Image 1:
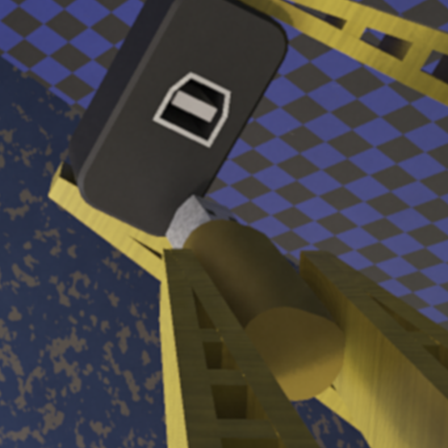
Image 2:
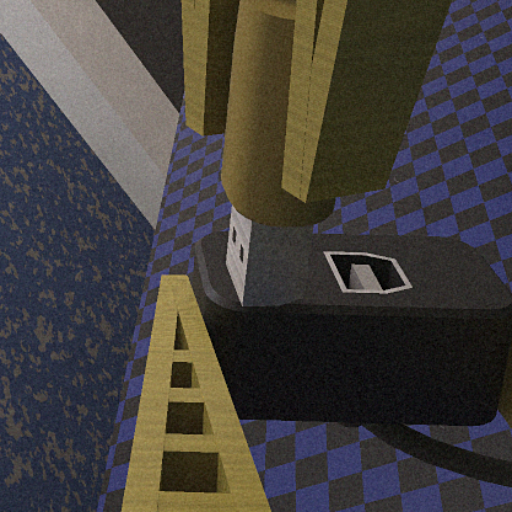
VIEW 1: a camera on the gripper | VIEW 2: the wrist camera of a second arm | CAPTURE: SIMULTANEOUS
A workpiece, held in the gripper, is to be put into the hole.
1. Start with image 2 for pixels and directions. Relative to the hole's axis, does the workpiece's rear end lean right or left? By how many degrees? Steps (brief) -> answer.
Tip at [264, 285]
20 mm back along its center line: [283, 131]
If it were straight, that would be at [280, 125]
The difference has a component of 4.7 px right
At about 9.53 px/mm, that's 4.7 / 9.53 = 0.5 mm
Its rear end leans asin(0.5 / 20) = 1° that way, so its tip points left
Answer: 1 degree right

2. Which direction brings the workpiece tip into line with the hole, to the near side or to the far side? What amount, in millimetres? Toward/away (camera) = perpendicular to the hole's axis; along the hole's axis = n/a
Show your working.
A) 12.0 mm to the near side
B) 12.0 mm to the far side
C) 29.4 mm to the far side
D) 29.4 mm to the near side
Image 2: tip at [264, 285], hole at [368, 272]
Image 1: tip at [199, 221], hole at [195, 107]
Let g be the gap along the axis, d the offset away from image 2's camera, and s the offset to the right in image 2
s ≈ -11.6 mm
In image 2 it looks -3.8 mm out along the axis: 0.87 g + 0.49 d + 0.03 s = -3.8
In image 1 it looks 13.7 mm out along the axis: 0.36 g - 0.92 d - 0.14 s = 13.7
Solving: g = 2.8 mm, d = -12.0 mm
Answer: B

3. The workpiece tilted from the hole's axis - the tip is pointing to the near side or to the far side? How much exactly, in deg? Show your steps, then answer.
If it were straight, the workpiece would be seen about 59° from end-on
It's seen about 54° from end-on
Its rear end leans 59 - 54 = 5° to the near side, so its tip points to the far side
Answer: 5 degrees to the far side

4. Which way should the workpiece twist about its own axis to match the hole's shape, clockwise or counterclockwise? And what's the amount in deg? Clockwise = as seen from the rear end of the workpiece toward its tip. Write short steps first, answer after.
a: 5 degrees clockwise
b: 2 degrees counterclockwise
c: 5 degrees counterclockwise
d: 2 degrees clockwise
Across its tip, its midline runs from [233, 286] to [295, 284]
Matched to the hole, that would run from [233, 284] to [296, 286]
So it's rolled about 5° counterclockwise
Answer: a
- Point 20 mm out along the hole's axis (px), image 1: [230, 153]
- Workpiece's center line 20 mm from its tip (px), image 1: [245, 288]
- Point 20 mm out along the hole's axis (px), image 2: [389, 123]
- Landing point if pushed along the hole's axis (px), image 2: [262, 306]
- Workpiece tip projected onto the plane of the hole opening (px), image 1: [195, 214]

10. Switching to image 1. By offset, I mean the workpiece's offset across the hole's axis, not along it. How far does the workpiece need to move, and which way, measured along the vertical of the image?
16.7 mm toward the top

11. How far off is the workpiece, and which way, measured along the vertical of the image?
16.7 mm toward the bottom

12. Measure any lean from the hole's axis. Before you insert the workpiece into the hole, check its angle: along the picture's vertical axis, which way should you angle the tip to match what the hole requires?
Down
